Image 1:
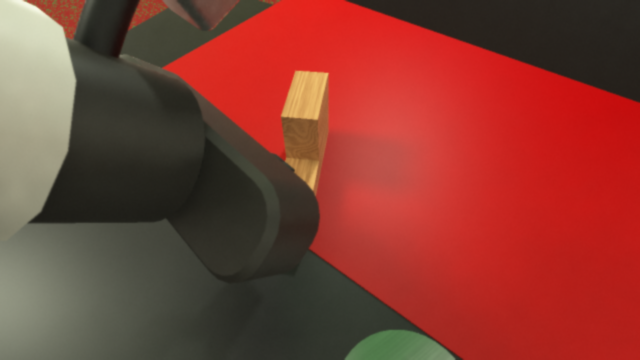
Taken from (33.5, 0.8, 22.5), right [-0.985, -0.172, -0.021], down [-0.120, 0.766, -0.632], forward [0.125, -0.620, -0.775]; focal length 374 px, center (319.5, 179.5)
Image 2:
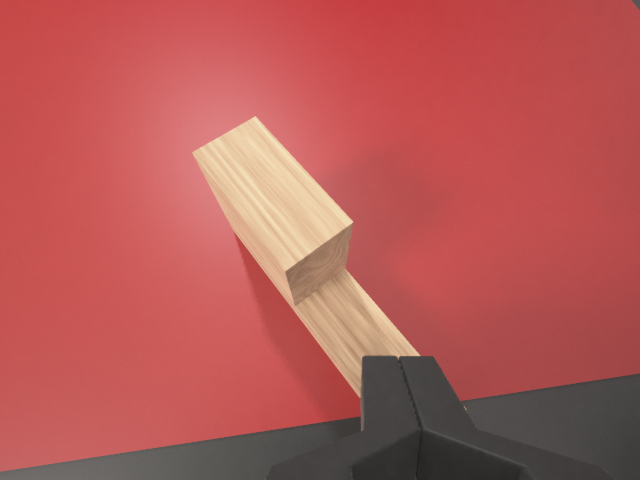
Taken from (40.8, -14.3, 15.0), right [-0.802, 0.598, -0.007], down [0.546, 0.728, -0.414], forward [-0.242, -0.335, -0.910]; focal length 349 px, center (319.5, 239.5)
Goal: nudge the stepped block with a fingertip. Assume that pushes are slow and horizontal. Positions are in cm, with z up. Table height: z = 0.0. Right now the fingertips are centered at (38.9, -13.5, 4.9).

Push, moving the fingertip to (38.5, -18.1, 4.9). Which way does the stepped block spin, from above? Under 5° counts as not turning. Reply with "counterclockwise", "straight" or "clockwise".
straight

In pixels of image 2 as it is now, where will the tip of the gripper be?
(309, 245)

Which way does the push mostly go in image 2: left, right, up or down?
up

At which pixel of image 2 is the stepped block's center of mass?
(304, 262)

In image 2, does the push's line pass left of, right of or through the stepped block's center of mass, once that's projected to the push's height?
Through it

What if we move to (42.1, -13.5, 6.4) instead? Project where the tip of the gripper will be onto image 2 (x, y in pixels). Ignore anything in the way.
(295, 474)

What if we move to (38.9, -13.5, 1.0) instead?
(376, 384)

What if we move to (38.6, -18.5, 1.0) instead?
(305, 276)
